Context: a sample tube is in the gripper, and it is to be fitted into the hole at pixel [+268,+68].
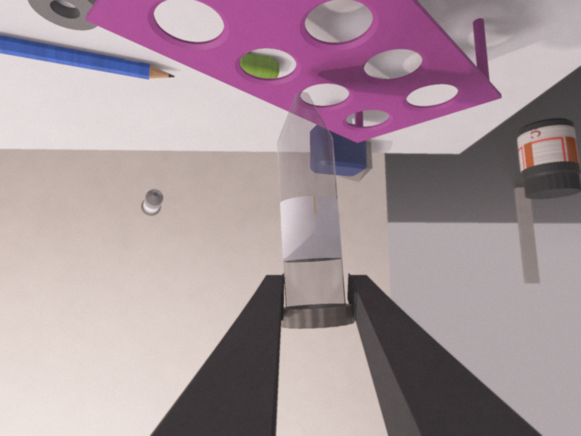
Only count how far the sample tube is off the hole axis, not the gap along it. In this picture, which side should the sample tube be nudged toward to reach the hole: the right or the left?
It should be nudged toward the left.
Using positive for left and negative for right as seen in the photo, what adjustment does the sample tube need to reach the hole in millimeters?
+14 mm
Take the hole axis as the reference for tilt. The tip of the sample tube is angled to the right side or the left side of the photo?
It is angled to the left side.
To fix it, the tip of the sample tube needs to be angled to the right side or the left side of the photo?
It needs to be angled to the right side.
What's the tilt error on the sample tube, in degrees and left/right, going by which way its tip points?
3° left
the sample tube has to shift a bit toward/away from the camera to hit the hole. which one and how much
toward, 2 mm
